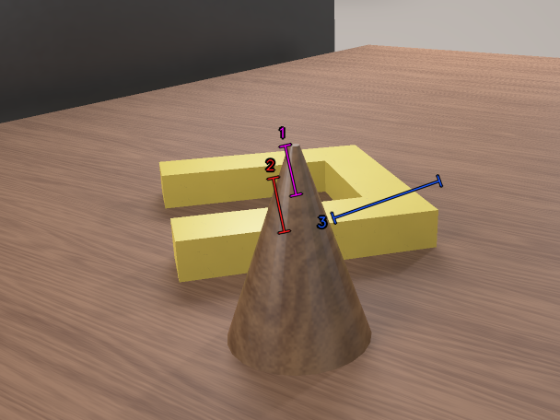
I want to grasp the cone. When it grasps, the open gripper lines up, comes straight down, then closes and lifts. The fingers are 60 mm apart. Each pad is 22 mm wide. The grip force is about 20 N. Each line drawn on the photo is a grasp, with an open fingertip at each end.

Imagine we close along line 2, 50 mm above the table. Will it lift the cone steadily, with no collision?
Yes.
